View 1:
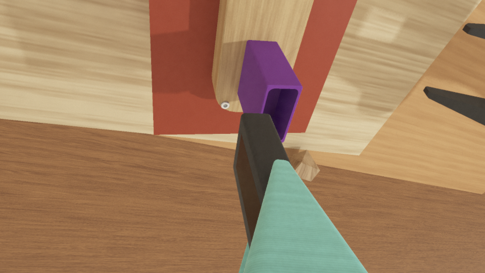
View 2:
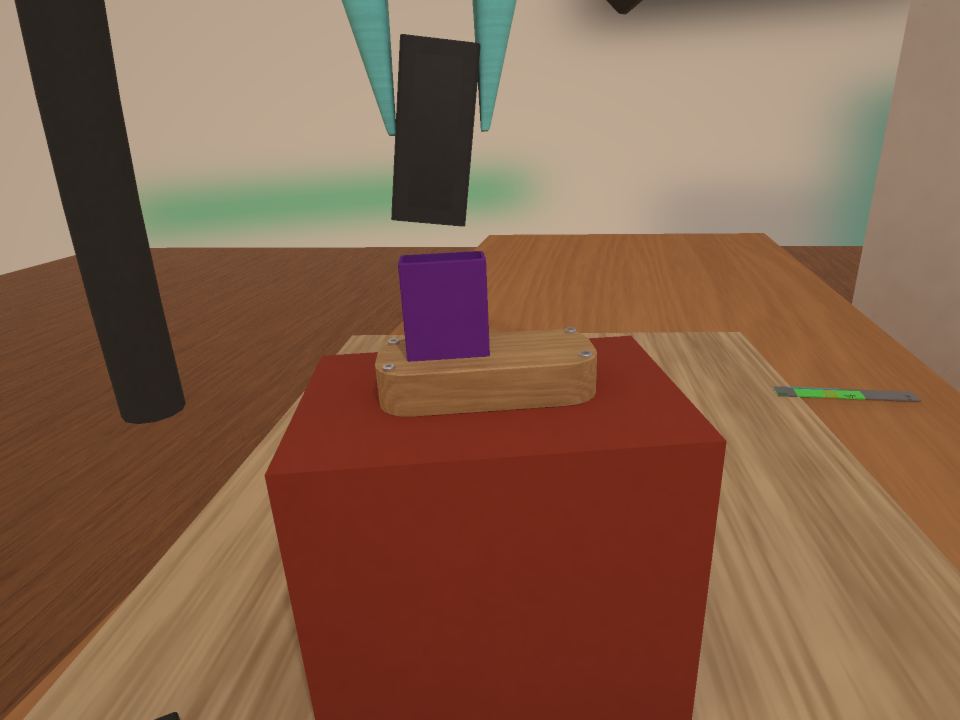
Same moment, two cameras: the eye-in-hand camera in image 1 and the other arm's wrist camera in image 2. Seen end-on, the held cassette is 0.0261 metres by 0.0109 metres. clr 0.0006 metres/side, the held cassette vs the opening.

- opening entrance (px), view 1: [276, 117]
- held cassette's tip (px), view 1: [250, 142]
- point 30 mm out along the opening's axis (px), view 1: [300, 174]
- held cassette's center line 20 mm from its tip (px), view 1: [261, 179]
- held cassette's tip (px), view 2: [428, 222]
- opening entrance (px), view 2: [441, 257]
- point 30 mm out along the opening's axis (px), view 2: [435, 166]
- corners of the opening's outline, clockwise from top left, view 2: [403, 255], [479, 251], [482, 258], [401, 263]
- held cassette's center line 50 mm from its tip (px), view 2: [438, 69]
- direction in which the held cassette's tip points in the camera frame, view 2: [-0.09, 0.95, 0.31]
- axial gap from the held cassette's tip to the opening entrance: 10 mm
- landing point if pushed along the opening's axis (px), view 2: [430, 250]
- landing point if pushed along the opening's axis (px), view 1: [245, 124]

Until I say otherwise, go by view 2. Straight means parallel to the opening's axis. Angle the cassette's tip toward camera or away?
away

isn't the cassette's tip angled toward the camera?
yes

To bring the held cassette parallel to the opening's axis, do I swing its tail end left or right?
left

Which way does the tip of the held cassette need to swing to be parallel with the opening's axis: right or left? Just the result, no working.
right

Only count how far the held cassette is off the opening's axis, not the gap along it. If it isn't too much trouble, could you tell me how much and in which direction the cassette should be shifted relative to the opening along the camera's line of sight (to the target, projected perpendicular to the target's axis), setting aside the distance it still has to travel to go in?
12 mm toward the camera

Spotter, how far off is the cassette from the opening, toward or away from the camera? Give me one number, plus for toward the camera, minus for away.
-12 mm
